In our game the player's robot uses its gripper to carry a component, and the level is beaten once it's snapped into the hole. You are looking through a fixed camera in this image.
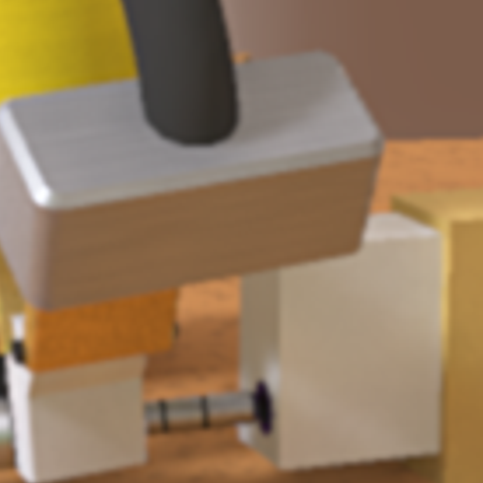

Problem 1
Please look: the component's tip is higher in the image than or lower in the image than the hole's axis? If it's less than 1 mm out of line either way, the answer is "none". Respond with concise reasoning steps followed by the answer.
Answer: Tip at (256, 406), hole at (263, 407)
Gap along the axis ≈ 2.1 mm
Pushed straight in, it lands at (267, 405)
Its miss has a component of 1.6 px up in the image
Scale that way ≈ 5.45 px/mm
Offset = 1.6 / 5.45 = 0.3 mm
Answer: none
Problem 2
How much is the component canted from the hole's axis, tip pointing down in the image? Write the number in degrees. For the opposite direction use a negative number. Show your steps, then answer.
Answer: Tip at (256, 406)
10 mm back along its center line: (202, 412)
If it were straight, that would be at (204, 412)
The difference has a component of 0.3 px down in the image
At about 5.49 px/mm, that's 0.3 / 5.49 = 0.1 mm
Its tail end leans asin(0.1 / 10) = 1° that way, so its tip points up in the image
Answer: -1
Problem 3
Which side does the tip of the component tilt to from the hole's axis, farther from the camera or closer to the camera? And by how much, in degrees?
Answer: 17 degrees closer
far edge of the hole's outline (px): (258, 408)
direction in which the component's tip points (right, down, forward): [0.99, -0.11, 0.04]
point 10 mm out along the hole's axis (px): (212, 412)
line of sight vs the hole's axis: 71 degrees
